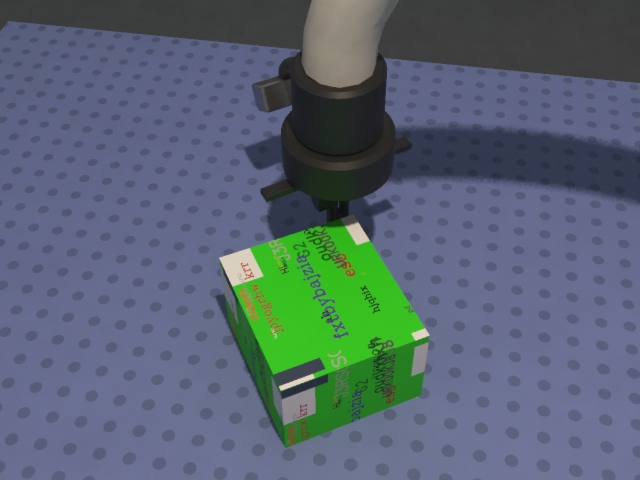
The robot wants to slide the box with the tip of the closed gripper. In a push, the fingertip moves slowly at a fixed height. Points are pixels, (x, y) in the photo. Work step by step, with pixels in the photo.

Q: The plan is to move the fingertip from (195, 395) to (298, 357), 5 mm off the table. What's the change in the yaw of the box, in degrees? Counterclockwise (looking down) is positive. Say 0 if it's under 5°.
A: Center of mass: (320, 327)
Looking along the push, its line passes 3 mm left of the center of mass.
That leaves almost no lever to turn it.
Answer: 0
